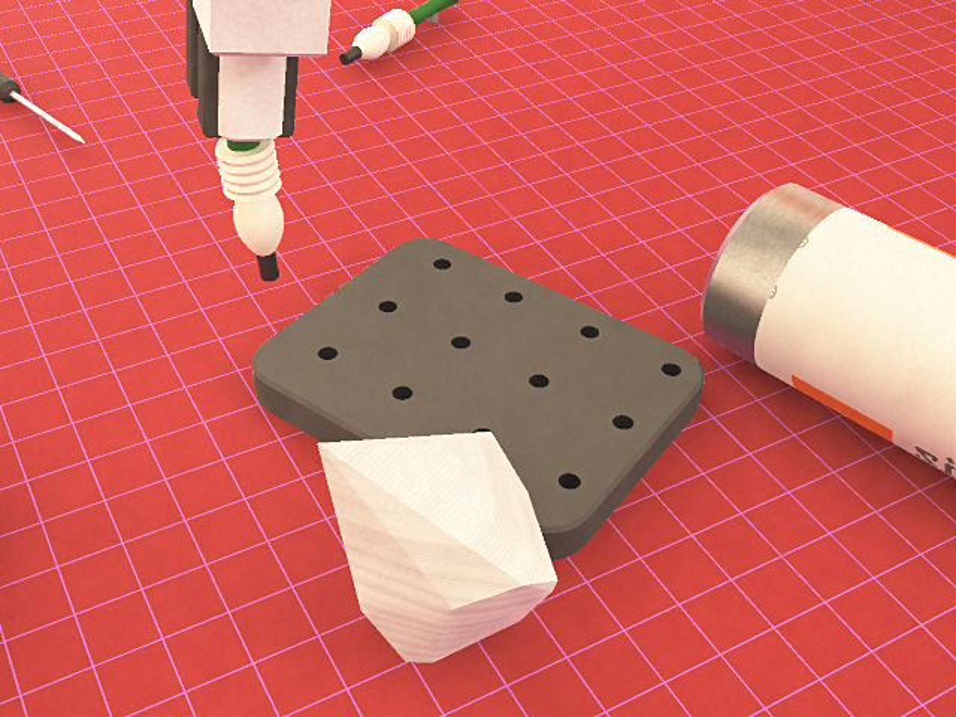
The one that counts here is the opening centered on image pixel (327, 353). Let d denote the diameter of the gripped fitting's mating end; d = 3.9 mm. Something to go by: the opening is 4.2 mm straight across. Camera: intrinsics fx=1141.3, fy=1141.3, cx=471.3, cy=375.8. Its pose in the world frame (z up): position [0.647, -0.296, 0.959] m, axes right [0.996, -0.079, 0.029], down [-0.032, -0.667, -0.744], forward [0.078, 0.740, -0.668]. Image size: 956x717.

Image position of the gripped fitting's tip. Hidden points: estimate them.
[270, 276]
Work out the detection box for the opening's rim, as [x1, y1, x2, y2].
[318, 347, 337, 359]
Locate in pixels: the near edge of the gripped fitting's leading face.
[270, 282]
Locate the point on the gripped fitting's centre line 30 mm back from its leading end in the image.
[244, 147]
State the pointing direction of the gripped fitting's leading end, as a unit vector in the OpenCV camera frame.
[0.04, 0.75, 0.66]
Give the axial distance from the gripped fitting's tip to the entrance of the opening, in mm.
21 mm
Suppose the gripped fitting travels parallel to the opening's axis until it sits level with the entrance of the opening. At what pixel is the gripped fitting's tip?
[278, 353]
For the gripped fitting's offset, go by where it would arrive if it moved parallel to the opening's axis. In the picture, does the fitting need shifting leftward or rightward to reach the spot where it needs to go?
It needs shifting rightward.
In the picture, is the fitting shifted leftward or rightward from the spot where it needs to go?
It's shifted leftward.
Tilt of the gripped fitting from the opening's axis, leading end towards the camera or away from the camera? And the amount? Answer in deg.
towards, 1 deg
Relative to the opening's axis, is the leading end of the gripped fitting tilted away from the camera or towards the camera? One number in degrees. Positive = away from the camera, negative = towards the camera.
-1
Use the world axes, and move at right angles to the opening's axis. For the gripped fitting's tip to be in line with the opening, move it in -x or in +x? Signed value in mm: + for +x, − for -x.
11
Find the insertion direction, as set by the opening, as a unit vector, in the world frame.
[0.00, 0.00, -1.00]
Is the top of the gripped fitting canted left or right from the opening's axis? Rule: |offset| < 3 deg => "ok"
left
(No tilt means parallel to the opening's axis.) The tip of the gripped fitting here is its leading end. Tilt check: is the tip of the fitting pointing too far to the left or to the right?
right
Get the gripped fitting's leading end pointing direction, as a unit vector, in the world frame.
[0.07, -0.01, -1.00]
